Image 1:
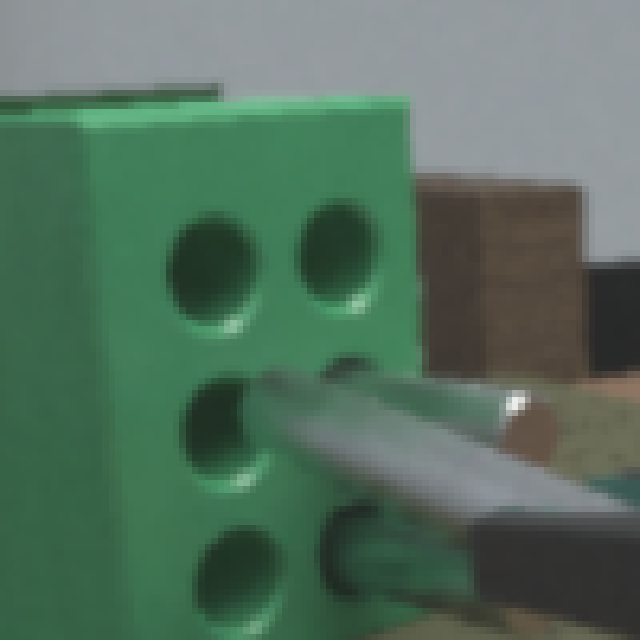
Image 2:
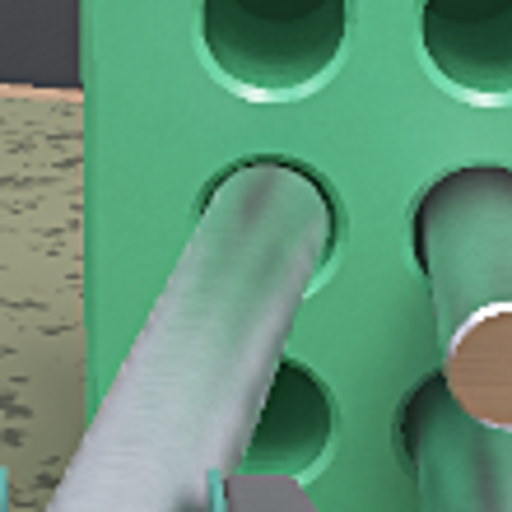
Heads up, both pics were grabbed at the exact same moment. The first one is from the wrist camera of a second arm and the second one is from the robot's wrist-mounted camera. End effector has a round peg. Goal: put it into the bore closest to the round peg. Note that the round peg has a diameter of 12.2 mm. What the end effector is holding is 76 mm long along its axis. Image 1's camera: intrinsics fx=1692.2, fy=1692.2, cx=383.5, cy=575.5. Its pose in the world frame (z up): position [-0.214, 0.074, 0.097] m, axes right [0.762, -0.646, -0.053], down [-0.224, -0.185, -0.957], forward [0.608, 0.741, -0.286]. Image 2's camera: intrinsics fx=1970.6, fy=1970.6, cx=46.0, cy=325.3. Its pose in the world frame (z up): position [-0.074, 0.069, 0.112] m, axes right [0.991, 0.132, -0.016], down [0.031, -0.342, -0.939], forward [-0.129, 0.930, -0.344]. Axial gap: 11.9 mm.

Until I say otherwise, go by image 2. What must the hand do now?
Tilt the round peg's rear end 8° right and 6° toward the camera, pivoting on its tip. Shift the round peg 5 mm away from the camera. Then push it straight in.
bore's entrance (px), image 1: (229, 432)
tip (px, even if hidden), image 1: (278, 408)
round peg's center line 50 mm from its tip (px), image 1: (489, 505)
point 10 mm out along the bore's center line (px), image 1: (270, 441)
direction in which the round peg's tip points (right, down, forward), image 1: [-0.53, -0.30, 0.79]
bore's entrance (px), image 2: (268, 230)
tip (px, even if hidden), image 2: (269, 220)
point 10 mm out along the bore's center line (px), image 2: (265, 260)
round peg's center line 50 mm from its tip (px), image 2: (161, 456)
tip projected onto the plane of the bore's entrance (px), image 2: (272, 187)
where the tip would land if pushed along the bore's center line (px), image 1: (228, 399)
